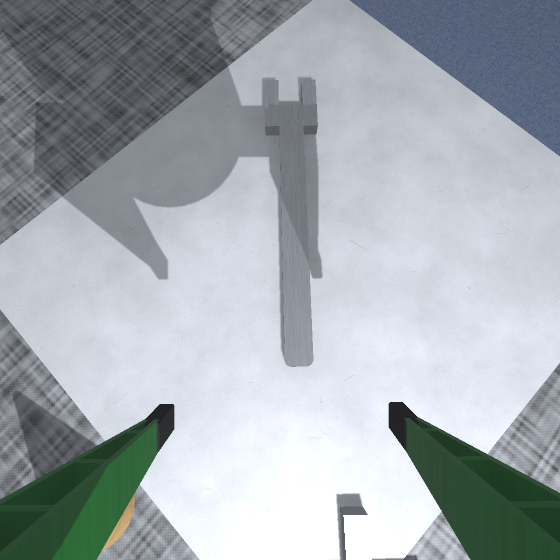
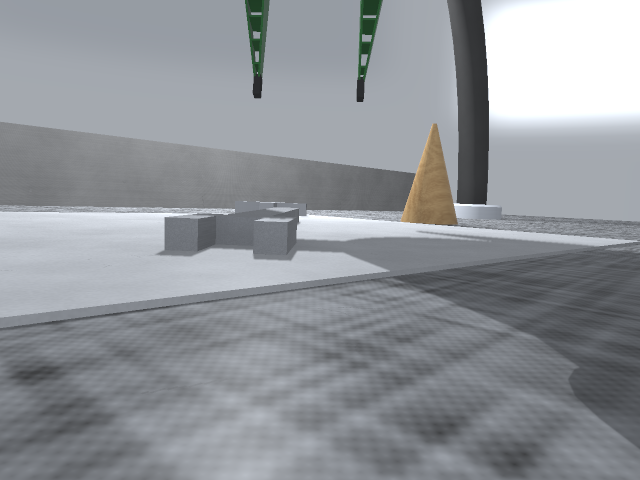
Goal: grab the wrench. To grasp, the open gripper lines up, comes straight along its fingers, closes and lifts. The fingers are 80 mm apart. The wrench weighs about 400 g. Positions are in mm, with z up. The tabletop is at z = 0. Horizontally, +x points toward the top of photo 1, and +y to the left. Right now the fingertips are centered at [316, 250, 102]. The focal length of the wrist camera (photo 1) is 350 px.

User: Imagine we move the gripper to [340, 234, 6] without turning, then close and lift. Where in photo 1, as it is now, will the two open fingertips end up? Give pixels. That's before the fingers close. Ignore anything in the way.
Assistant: [245, 359] and [367, 358]

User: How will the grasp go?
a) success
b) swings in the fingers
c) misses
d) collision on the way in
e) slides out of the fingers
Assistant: b

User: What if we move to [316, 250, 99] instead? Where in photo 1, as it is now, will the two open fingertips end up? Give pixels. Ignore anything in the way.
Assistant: [177, 415] and [385, 413]

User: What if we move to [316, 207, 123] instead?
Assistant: [290, 425] and [542, 423]

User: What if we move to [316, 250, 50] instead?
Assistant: [205, 403] and [359, 402]

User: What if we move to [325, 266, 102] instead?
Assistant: [135, 390] and [345, 389]
